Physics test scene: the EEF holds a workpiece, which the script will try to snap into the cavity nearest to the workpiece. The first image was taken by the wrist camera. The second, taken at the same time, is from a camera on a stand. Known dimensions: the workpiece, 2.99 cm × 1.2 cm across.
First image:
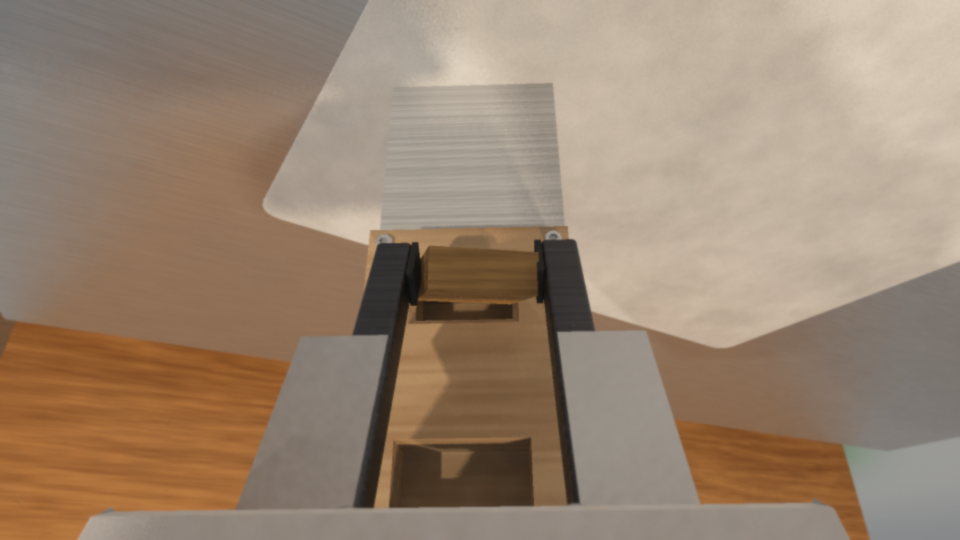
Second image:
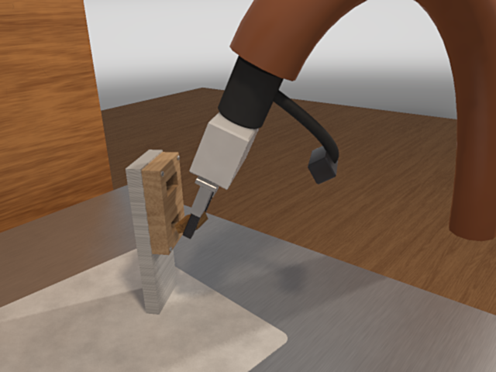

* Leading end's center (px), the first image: [464, 283]
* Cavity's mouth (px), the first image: [463, 298]
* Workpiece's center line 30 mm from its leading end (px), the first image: [483, 271]
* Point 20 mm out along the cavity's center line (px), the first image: [459, 268]
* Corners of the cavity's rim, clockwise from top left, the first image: [416, 280], [511, 278], [512, 316], [414, 318]
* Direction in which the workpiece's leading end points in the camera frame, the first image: [-0.21, 0.12, 0.97]
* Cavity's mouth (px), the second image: [176, 222]
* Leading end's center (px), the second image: [182, 224]
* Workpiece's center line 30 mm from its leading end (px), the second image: [200, 220]
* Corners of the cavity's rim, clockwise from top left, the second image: [179, 212], [180, 222], [172, 233], [171, 223]
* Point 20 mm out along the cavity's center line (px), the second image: [190, 223]
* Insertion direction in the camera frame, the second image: [-0.98, -0.04, 0.19]
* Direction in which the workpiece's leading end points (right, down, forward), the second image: [-0.83, 0.20, 0.52]
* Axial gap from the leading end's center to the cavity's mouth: 9 mm
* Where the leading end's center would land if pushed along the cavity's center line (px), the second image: [176, 223]
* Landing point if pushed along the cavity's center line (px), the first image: [466, 295]
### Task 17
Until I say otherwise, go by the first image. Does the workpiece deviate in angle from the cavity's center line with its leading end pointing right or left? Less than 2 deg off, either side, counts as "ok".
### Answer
Left
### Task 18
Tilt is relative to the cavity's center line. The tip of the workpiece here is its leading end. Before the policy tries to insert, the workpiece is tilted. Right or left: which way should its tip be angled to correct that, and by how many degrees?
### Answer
Right, 10 degrees
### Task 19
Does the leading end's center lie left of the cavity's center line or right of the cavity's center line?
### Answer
Right
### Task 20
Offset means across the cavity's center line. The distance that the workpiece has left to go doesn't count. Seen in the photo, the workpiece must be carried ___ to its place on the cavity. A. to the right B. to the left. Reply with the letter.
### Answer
B
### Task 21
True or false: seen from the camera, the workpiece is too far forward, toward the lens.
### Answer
False
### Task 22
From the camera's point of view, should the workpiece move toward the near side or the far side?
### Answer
Toward the near side.
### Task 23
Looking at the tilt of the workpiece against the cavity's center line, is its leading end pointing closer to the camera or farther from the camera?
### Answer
Farther
